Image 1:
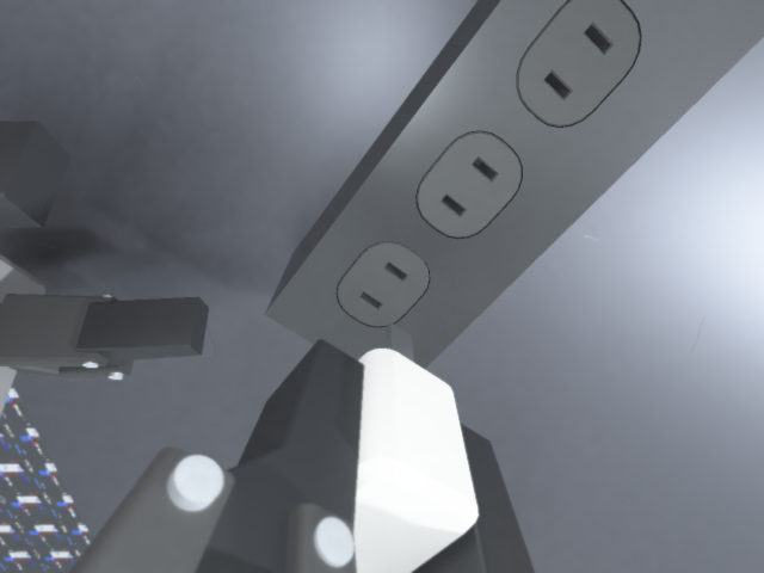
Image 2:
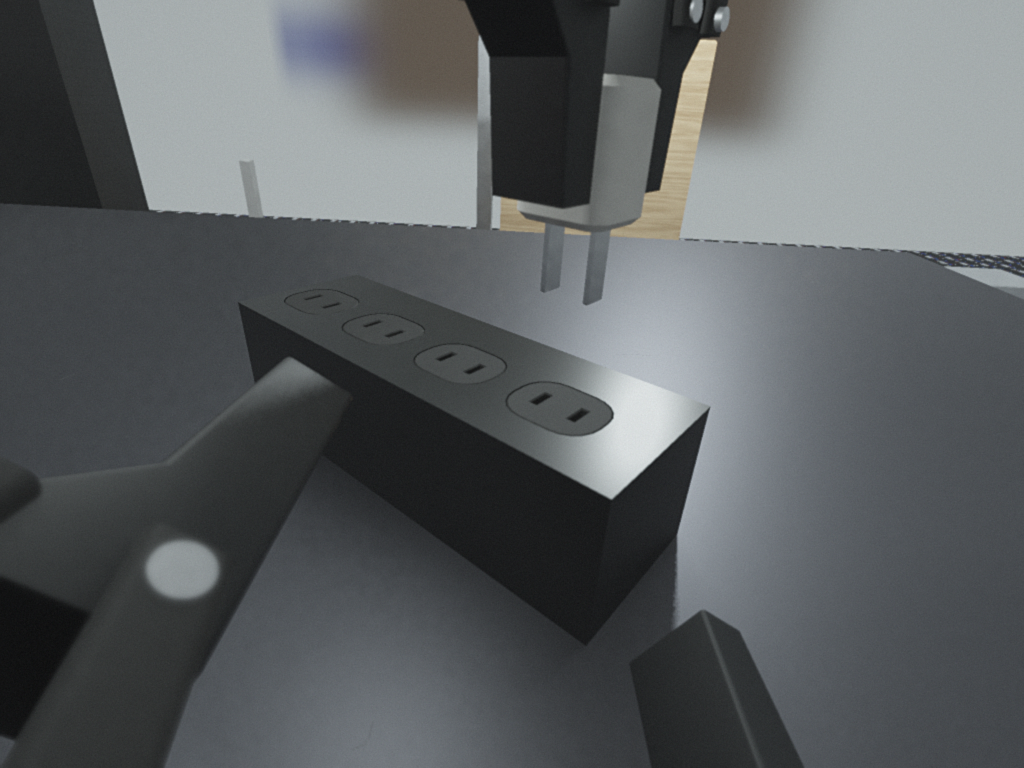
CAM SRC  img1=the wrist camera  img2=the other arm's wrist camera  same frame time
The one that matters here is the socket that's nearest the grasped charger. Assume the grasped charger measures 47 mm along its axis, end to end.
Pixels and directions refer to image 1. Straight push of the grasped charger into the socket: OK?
Yes. It's lined up and straight, so slide it straight in.
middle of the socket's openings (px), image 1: (382, 286)
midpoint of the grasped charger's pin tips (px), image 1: (382, 347)
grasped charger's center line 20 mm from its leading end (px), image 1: (383, 405)
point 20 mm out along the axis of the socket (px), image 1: (382, 321)
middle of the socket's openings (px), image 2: (559, 406)
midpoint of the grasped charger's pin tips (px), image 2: (570, 296)
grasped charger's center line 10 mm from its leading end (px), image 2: (574, 256)
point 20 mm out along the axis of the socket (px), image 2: (566, 340)
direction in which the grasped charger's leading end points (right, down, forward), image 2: [-0.05, 0.88, 0.47]
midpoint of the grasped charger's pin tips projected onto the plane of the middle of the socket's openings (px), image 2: (559, 406)
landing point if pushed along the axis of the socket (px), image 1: (382, 286)
